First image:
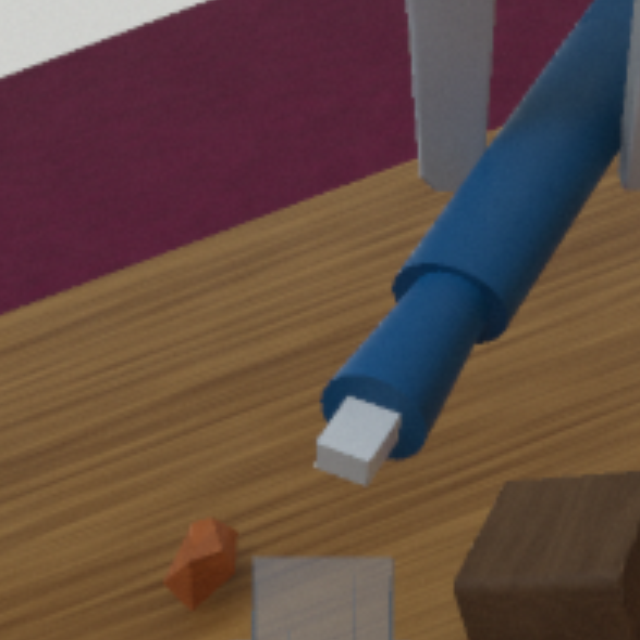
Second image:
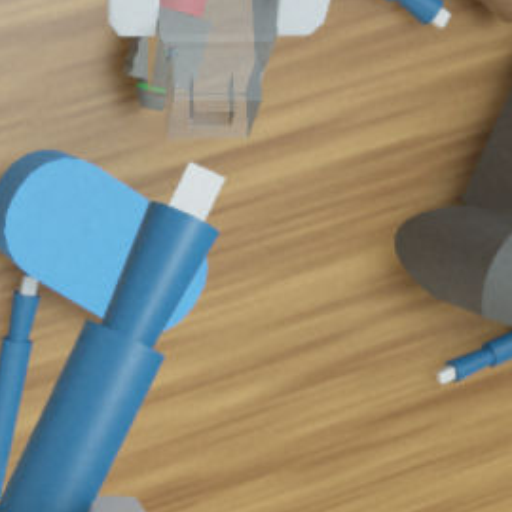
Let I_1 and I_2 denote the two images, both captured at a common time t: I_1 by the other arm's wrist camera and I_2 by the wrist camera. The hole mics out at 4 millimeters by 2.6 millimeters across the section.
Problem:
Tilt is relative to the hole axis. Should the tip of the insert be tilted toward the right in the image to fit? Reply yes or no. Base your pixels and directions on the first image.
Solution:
yes
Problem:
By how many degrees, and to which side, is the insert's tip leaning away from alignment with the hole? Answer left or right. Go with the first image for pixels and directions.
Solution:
24.9 degrees, left
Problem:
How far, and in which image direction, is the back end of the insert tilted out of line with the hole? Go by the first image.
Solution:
24.9° to the right
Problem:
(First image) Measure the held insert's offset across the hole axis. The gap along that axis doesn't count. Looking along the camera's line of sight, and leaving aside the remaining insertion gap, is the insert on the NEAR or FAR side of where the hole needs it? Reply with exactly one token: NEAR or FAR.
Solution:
NEAR
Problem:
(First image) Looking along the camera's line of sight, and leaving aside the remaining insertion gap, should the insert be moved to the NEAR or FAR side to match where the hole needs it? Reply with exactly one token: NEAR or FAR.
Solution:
FAR
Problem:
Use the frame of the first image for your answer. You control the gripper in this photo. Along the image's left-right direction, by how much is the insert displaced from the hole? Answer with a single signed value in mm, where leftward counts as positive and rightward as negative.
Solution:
-1.2 mm
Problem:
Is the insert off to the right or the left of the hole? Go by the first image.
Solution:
It's off to the right.
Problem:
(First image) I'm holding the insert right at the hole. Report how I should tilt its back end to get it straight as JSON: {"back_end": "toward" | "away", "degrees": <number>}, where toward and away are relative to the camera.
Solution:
{"back_end": "toward", "degrees": 20.7}
